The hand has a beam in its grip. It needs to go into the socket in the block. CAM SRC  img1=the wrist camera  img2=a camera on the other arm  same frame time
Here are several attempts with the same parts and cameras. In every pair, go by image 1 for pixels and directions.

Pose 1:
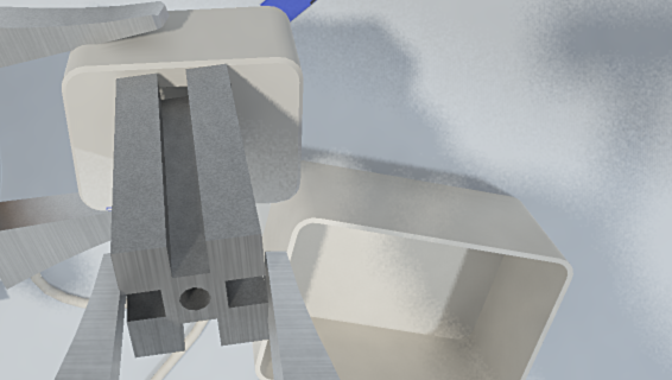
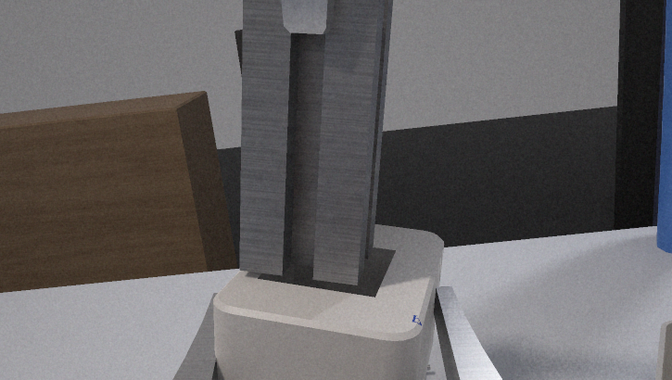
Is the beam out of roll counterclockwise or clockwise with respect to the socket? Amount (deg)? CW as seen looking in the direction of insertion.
4° counterclockwise
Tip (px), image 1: (178, 118)

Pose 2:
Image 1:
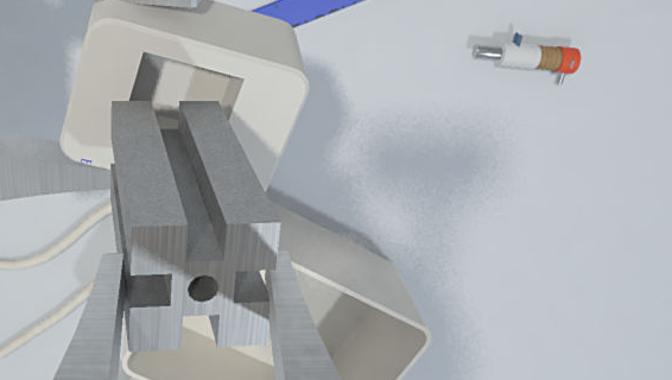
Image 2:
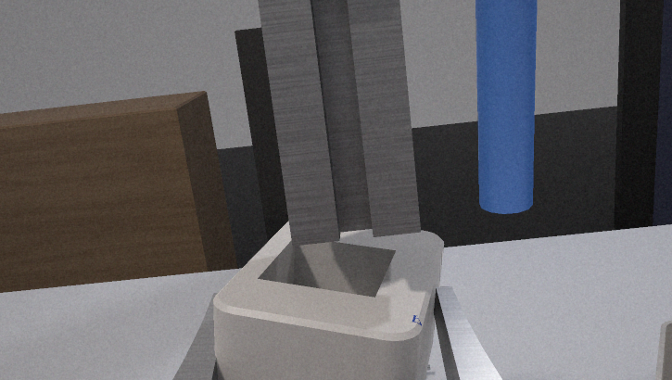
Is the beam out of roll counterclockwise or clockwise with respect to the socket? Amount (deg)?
13° counterclockwise
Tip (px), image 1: (163, 150)

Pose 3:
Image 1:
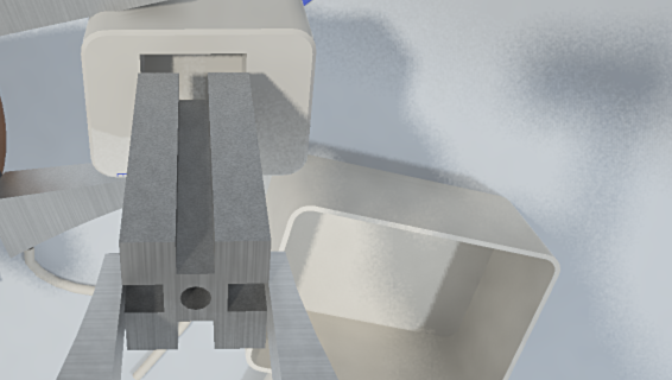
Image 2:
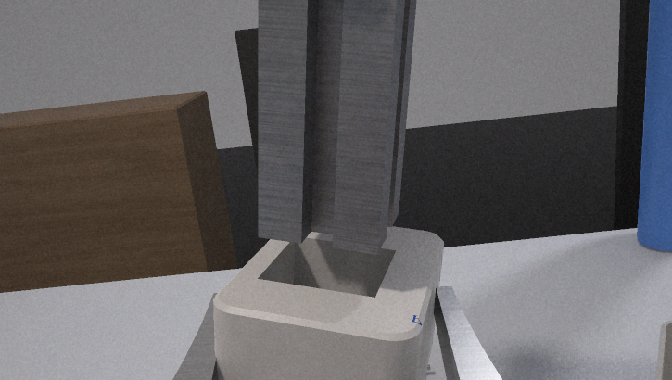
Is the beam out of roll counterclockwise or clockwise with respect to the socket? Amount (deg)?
0°
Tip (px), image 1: (193, 120)

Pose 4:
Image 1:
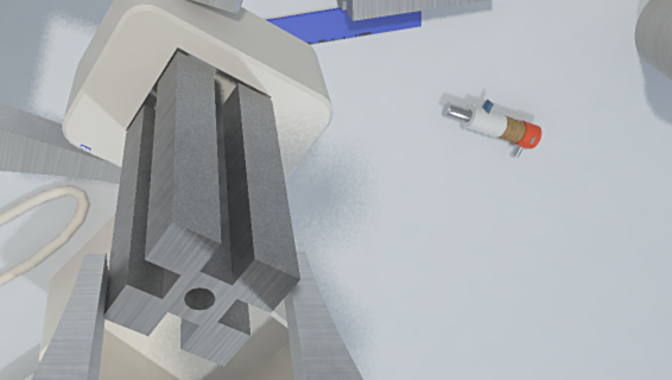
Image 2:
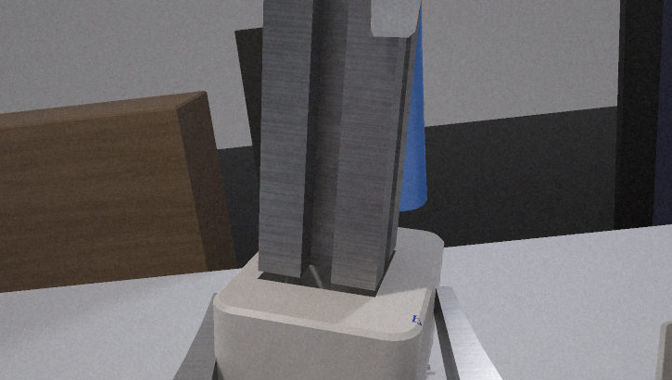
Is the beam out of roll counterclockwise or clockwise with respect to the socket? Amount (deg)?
0°
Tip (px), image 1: (198, 117)

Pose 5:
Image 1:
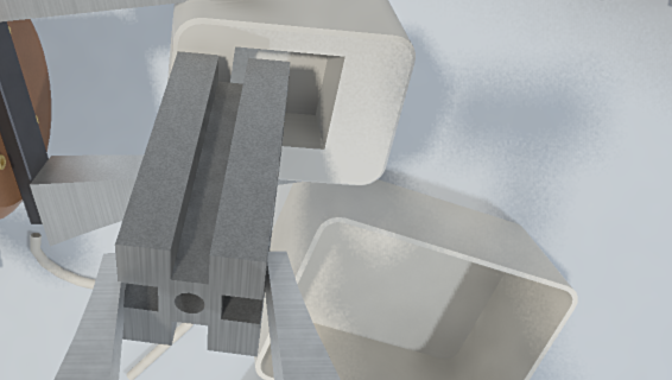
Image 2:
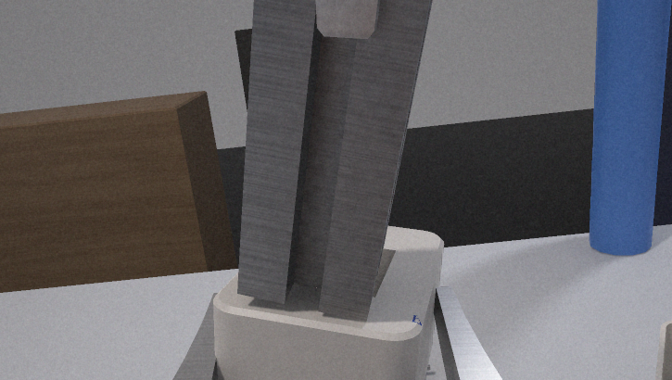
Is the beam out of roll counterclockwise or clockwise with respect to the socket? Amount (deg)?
5° counterclockwise
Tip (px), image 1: (231, 102)

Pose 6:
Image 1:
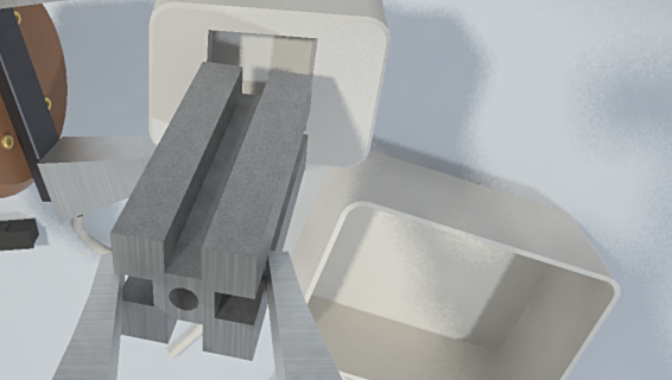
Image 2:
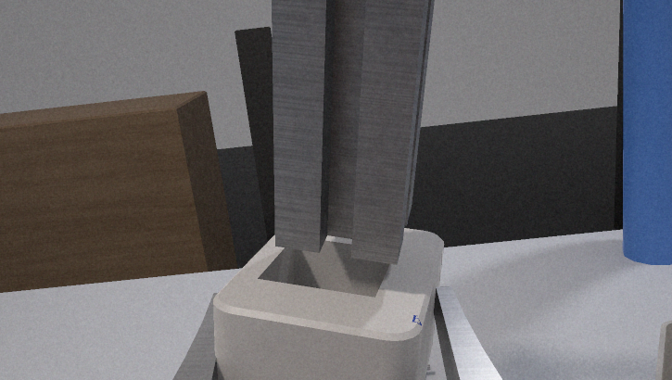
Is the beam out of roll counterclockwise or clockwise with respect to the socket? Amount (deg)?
2° counterclockwise
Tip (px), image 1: (255, 115)
